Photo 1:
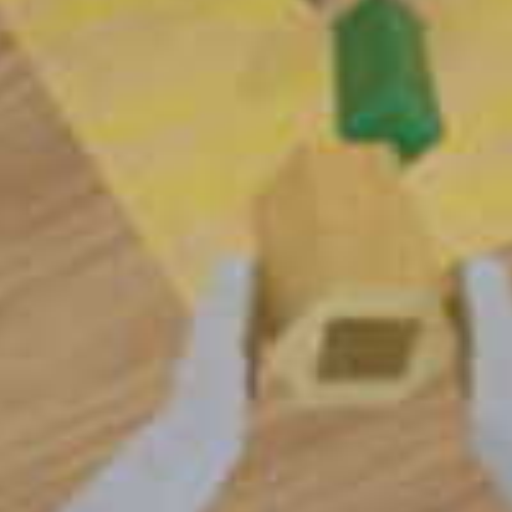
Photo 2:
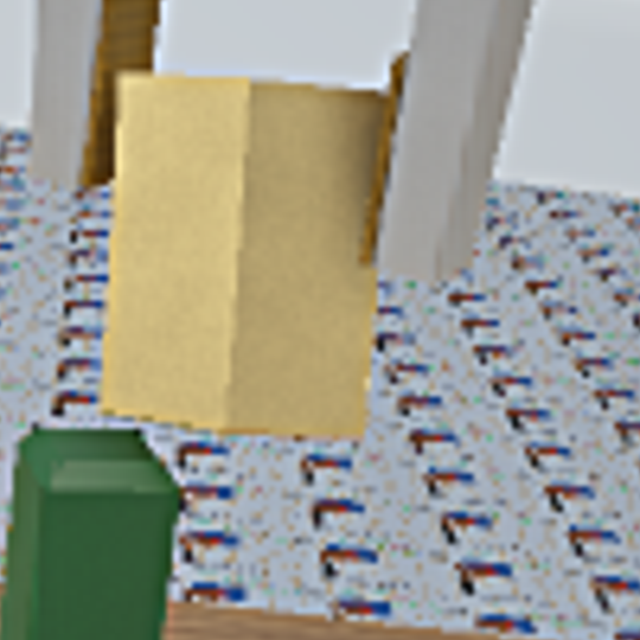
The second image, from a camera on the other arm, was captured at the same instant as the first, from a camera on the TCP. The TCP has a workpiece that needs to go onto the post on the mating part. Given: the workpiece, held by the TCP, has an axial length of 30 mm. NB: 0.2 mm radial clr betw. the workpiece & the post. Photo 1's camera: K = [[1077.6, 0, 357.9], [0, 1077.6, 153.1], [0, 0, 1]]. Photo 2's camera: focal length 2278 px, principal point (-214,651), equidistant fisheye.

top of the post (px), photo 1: (392,140)
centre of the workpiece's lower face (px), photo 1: (335,200)
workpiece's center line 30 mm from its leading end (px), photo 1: (367,349)
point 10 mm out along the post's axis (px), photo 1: (397,175)
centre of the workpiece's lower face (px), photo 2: (236,418)
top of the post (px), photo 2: (99,444)
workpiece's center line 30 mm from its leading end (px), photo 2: (259,85)
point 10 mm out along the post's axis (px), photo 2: (111,337)
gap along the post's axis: 2.6 mm
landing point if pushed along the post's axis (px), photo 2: (233,445)
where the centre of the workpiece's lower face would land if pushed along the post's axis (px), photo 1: (334,192)
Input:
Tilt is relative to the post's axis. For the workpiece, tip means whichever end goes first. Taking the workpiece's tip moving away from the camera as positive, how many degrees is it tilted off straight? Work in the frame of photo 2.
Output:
-11°
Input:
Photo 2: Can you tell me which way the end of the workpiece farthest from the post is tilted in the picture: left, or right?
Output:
Left
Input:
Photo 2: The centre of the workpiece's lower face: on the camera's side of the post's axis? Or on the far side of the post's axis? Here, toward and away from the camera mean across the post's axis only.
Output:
far side
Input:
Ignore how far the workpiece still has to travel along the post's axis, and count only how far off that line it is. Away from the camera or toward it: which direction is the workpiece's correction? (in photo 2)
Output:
Toward the camera.
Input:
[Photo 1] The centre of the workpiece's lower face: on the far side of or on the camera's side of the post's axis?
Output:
far side
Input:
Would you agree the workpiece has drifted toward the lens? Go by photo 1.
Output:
No
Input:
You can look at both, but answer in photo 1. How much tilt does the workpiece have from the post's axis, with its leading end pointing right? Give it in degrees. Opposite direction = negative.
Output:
-6
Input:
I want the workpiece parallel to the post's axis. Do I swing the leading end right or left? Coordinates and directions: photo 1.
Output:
right
